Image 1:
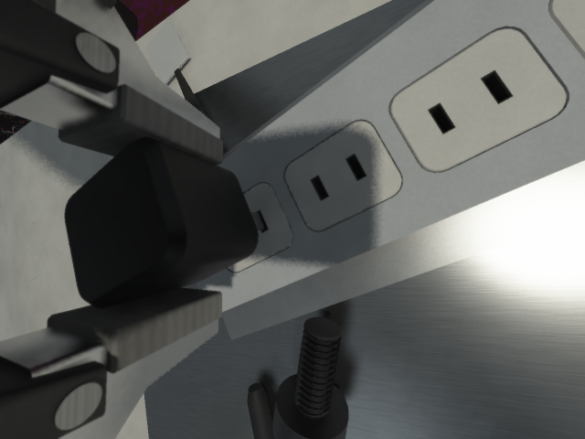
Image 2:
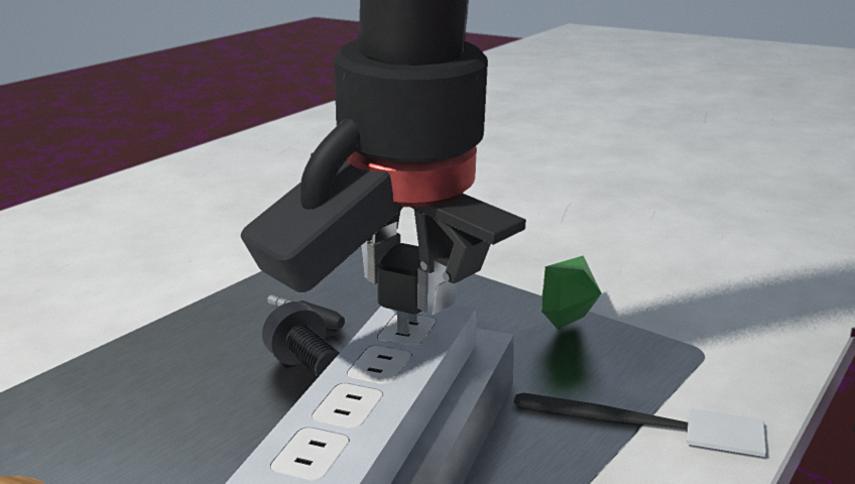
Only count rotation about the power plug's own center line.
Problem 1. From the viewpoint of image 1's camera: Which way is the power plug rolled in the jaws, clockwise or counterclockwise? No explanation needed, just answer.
Counterclockwise

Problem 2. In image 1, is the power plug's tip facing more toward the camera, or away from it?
Away

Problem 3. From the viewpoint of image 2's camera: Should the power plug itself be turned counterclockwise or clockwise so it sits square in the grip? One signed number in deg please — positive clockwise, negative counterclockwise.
+24.0

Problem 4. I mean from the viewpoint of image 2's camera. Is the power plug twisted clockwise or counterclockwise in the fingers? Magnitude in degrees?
Counterclockwise, 24.0°
